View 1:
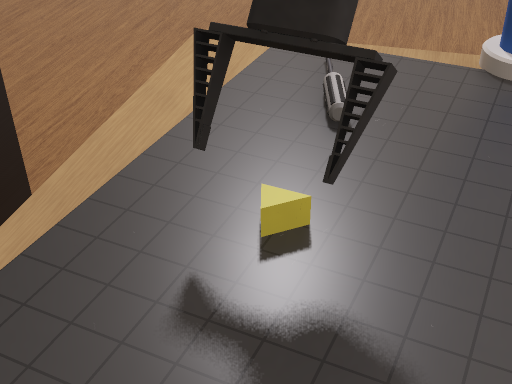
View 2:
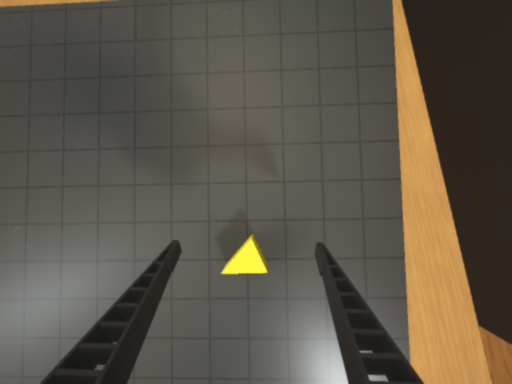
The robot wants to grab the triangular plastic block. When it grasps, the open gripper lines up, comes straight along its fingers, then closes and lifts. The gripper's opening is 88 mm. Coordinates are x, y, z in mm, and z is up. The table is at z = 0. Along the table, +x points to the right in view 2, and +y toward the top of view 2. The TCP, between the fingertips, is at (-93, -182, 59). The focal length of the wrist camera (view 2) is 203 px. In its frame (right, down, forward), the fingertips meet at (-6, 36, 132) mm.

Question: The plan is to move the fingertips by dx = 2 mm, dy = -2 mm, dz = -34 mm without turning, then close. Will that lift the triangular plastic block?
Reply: No.

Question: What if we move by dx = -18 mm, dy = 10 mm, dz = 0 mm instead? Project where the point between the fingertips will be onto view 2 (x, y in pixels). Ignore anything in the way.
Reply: (219, 231)

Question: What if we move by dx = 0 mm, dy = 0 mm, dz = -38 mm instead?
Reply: (250, 236)

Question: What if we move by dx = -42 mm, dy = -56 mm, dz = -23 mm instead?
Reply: (194, 313)

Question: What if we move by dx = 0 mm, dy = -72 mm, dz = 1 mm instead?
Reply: (246, 361)

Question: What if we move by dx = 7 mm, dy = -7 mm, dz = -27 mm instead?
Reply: (258, 247)

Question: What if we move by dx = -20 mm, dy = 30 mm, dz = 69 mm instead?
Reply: (169, 200)
